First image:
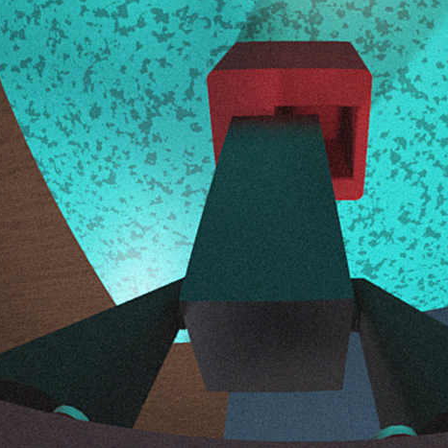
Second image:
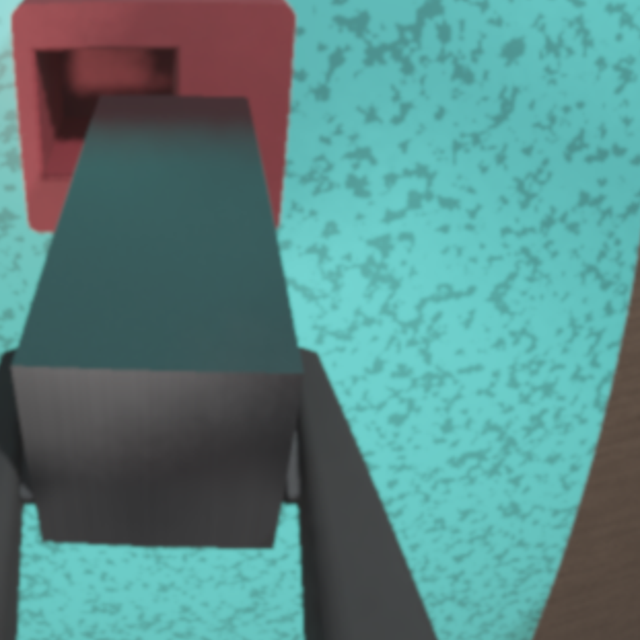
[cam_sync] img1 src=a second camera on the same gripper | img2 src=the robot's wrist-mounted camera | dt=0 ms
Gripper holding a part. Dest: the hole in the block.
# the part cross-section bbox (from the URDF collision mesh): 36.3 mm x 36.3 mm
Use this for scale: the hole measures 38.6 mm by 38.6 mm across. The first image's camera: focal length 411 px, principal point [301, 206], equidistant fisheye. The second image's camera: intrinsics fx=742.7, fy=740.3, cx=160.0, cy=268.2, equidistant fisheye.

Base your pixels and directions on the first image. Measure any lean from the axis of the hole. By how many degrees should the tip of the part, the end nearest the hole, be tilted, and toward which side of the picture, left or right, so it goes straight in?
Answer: 2° to the right

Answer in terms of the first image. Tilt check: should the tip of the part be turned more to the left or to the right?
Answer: right

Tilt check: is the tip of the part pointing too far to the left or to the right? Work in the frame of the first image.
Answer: left

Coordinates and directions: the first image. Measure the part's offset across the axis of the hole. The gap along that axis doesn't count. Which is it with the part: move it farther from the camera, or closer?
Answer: Move it farther from the camera, 4.3 mm.

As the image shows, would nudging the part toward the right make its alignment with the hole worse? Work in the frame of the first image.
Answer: No
